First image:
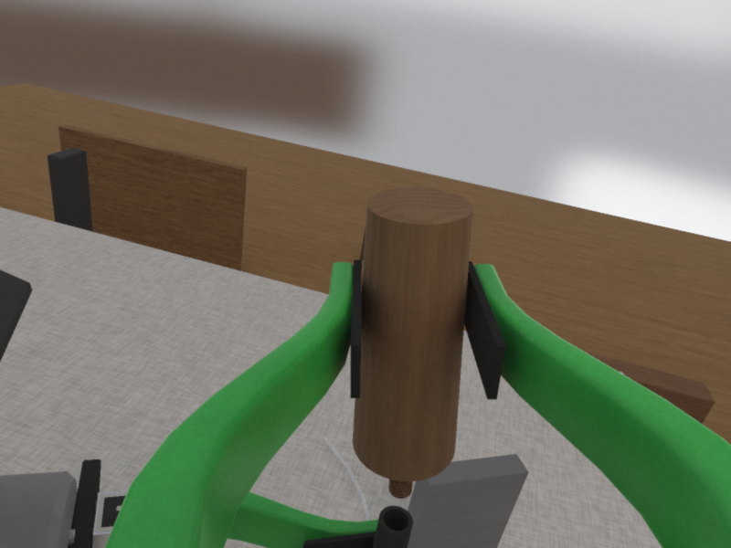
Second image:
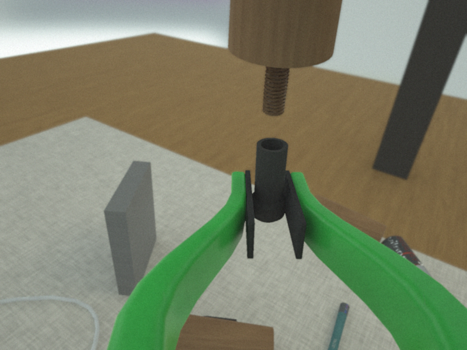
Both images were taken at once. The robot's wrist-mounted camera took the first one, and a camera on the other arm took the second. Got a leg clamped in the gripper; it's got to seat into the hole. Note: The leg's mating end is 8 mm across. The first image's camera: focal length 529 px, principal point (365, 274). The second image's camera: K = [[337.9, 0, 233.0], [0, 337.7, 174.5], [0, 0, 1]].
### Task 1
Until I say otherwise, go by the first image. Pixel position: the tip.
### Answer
(400, 489)
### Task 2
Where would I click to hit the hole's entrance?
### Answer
(396, 519)
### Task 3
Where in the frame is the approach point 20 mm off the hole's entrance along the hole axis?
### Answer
(405, 476)
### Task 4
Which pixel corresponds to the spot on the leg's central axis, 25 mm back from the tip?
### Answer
(404, 433)
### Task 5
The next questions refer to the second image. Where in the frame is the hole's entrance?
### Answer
(272, 144)
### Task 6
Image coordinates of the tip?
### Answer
(273, 111)
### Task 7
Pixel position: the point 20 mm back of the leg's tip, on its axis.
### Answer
(279, 54)
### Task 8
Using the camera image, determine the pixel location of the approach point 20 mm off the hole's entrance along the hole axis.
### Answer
(276, 92)
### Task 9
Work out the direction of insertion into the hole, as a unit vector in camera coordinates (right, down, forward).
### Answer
[-0.01, 0.84, 0.54]
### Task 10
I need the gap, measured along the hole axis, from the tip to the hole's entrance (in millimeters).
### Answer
13.4
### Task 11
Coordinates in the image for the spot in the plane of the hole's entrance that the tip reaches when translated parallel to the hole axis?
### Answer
(270, 145)
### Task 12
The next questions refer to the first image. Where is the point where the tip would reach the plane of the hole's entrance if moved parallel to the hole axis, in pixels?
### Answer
(394, 518)
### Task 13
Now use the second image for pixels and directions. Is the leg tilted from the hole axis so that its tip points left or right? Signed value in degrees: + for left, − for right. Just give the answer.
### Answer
2
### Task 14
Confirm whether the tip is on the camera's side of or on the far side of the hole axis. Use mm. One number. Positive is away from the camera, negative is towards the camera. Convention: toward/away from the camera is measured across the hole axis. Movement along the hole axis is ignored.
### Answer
-0.6
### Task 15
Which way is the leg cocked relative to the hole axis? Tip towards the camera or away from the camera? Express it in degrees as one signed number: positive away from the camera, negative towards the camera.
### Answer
7
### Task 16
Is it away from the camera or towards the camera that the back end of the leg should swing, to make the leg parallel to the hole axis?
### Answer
Away
